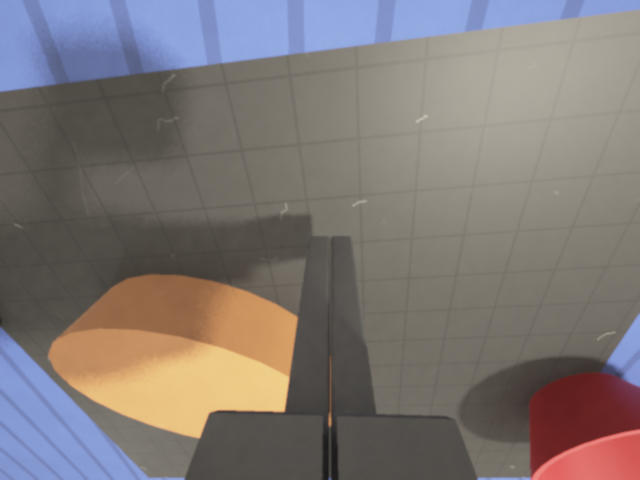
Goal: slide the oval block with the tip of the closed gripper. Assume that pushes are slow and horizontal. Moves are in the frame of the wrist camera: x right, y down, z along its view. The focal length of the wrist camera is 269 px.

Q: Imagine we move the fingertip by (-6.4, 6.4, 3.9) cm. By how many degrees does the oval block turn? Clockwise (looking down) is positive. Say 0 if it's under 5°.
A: 0

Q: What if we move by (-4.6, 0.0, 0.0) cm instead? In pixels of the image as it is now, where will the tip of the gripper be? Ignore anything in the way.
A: (216, 259)
